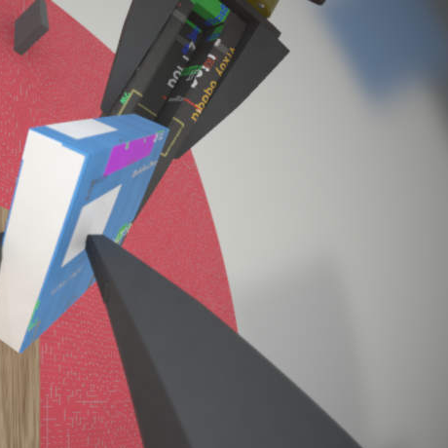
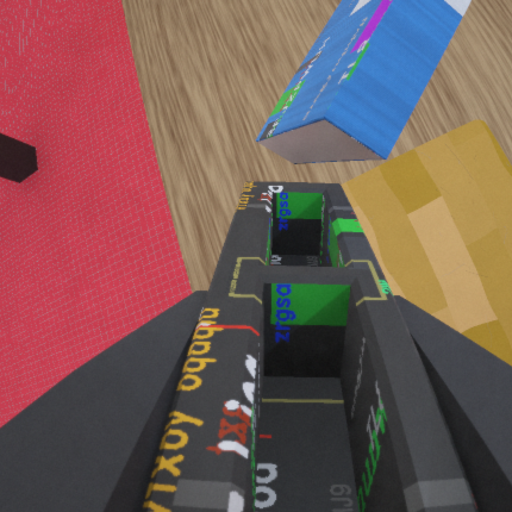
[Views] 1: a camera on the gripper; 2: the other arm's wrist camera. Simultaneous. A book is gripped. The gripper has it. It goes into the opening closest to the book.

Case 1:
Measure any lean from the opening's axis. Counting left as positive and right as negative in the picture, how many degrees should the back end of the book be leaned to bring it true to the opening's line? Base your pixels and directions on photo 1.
-34.1°
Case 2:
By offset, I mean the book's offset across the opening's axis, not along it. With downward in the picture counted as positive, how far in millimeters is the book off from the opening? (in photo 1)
-8.9 mm
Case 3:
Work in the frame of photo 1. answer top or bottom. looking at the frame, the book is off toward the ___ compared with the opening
top
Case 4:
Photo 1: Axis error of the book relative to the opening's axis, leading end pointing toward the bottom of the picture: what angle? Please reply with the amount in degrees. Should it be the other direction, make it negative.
-3.2
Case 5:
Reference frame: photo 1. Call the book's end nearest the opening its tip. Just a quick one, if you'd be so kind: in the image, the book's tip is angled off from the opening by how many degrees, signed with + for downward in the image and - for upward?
-3.2°
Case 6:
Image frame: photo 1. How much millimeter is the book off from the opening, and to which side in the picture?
4.7 mm to the right
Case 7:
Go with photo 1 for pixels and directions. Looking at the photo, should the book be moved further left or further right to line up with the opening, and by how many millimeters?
Further left, 4.7 mm
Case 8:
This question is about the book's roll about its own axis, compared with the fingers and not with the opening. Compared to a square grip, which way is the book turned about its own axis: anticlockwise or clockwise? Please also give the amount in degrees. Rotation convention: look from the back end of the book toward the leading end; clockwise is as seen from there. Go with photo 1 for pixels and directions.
15.3° clockwise
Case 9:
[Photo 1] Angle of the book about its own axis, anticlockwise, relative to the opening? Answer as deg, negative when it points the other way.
11.6
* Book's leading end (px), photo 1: (125, 192)
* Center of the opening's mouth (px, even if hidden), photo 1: (106, 194)
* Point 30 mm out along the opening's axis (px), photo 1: (116, 207)
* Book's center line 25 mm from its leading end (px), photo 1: (109, 203)
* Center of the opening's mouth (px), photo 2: (301, 217)
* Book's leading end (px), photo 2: (305, 147)
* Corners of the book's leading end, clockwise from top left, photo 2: (255, 141), (323, 117), (386, 160), (294, 164)
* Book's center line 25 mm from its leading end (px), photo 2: (337, 91)
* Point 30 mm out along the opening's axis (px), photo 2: (303, 143)
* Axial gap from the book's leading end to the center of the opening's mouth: 29.9 mm
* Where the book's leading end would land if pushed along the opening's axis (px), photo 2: (302, 225)
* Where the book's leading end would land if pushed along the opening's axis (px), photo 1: (114, 181)
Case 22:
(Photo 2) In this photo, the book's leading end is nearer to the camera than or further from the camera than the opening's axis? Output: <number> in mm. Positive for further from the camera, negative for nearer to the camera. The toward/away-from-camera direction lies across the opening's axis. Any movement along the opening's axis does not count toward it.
-10.0
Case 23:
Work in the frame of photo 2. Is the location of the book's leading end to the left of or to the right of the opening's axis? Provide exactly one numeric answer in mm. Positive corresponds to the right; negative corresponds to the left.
0.6
